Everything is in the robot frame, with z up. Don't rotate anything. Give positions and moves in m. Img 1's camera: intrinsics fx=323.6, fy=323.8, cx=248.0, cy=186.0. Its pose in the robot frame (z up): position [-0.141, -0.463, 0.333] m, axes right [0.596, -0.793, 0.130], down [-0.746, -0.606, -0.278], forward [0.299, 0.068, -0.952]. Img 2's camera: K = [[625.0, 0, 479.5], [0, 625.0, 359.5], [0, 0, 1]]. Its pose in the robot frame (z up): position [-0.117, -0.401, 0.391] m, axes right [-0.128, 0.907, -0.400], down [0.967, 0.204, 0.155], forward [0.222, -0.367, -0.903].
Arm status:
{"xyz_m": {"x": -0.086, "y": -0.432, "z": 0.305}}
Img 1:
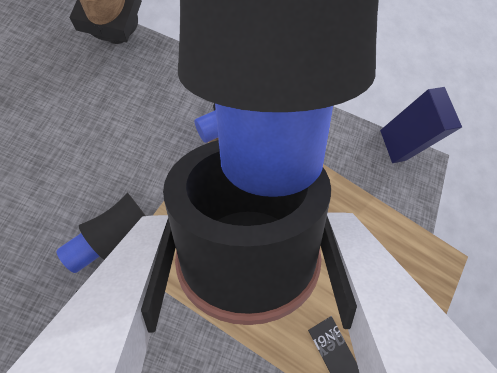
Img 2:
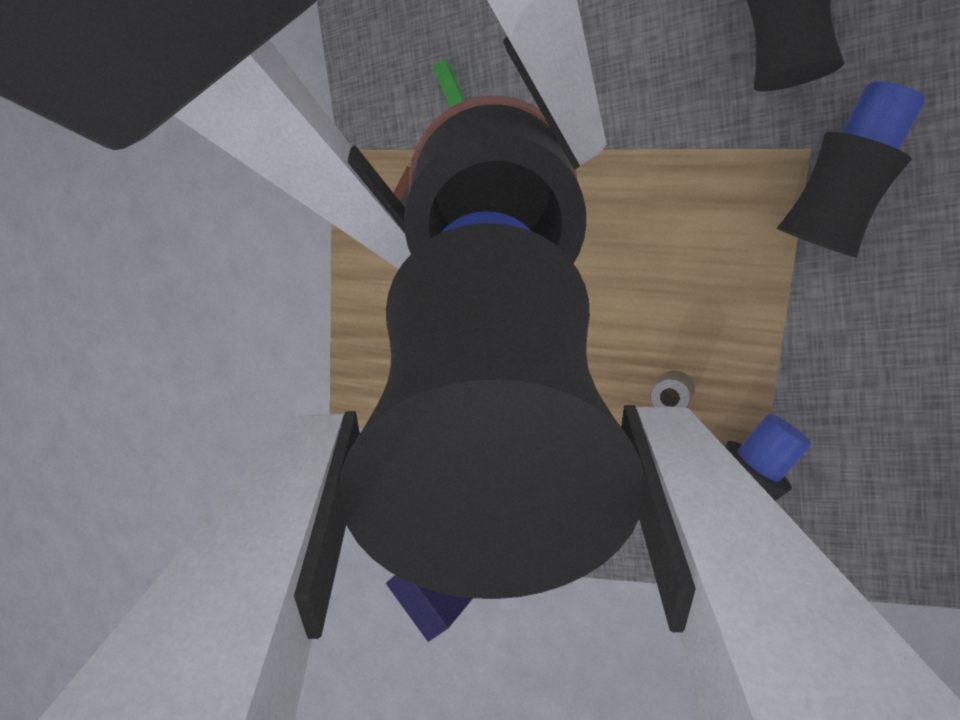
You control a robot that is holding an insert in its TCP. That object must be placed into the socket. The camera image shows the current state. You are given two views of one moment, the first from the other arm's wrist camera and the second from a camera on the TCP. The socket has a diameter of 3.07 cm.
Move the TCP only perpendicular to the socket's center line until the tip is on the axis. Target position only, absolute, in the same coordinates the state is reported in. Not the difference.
{"x": -0.095, "y": -0.430, "z": 0.308}
